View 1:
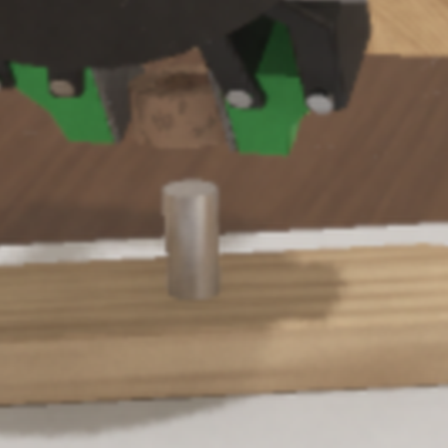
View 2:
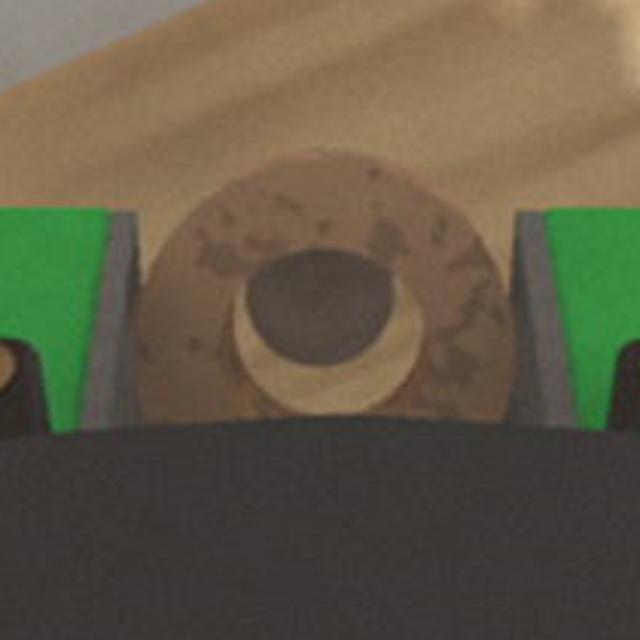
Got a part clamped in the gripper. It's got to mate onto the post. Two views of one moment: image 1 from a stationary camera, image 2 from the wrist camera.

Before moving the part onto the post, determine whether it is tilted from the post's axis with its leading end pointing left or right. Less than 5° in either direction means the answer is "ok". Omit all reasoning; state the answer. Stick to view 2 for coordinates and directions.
ok
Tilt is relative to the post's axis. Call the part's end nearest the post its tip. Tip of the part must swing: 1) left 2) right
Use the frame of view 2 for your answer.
1
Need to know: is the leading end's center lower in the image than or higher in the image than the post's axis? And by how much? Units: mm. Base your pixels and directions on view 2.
lower, 0.3 mm
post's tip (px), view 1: [189, 188]
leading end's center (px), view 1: [189, 132]
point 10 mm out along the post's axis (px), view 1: [187, 139]
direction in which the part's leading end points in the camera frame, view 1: [0.11, 0.96, 0.25]
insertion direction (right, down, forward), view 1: [0.08, 0.96, 0.26]
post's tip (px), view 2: [319, 293]
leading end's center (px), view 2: [328, 322]
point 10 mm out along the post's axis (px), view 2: [319, 315]
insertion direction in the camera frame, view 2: [0.00, -0.12, 0.99]
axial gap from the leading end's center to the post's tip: 11.5 mm
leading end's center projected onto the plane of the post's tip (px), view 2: [327, 297]
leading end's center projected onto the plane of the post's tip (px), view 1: [191, 189]
